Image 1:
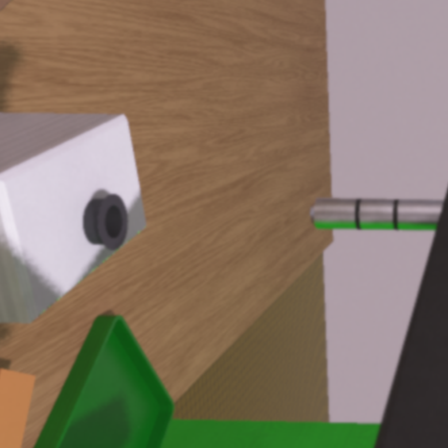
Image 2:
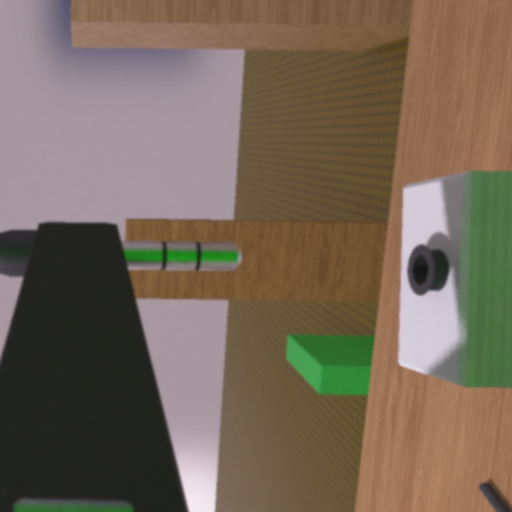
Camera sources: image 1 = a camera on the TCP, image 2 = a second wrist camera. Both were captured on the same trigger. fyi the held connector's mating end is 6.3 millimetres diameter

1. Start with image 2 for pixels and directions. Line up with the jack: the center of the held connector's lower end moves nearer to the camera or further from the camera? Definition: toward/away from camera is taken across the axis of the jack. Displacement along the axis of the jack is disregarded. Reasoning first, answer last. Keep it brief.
Image 2: tip at (238, 256), jack at (420, 269)
Image 1: tip at (313, 213), jack at (113, 221)
Let g be the gap along the axis, d the offset away from image 2's camera, and s the offset downward in image 2
s ≈ -2.3 mm
In image 2 it looks 35.8 mm out along the axis: 0.88 g + 0.47 d = 35.8
In image 1 it looks -2.3 mm across the axis (down is positive): -0.93 d + 0.38 s = -2.3
Solving: g = 39.9 mm, d = 1.5 mm
So: nearer
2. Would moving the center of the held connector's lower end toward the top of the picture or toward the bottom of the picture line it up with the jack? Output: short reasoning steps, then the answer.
Tip at (238, 256), jack at (420, 269)
Gap along the axis ≈ 39.6 mm
Pushed straight in, it lands at (417, 259)
Its miss has a component of 10.6 px toward the top of the picture
Scale that way ≈ 4.5 px/mm
Offset = 10.6 / 4.5 = 2.4 mm
So: down
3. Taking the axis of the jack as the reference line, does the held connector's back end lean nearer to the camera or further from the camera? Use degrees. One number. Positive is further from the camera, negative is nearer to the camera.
0
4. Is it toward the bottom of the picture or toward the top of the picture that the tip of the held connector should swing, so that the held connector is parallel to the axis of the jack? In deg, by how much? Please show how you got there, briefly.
Tip at (238, 256)
50 mm back along its center line: (16, 253)
If it were straight, that would be at (16, 253)
The difference has a component of 0.0 px toward the bottom of the picture
At about 4.44 px/mm, that's 0.0 / 4.44 = 0.0 mm
Its back end leans asin(0.0 / 50) = 0° that way
So: 0 deg
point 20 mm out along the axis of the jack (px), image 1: (212, 223)
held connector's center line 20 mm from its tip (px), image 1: (412, 214)
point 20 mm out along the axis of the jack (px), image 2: (329, 268)
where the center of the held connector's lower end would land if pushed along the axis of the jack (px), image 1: (117, 210)
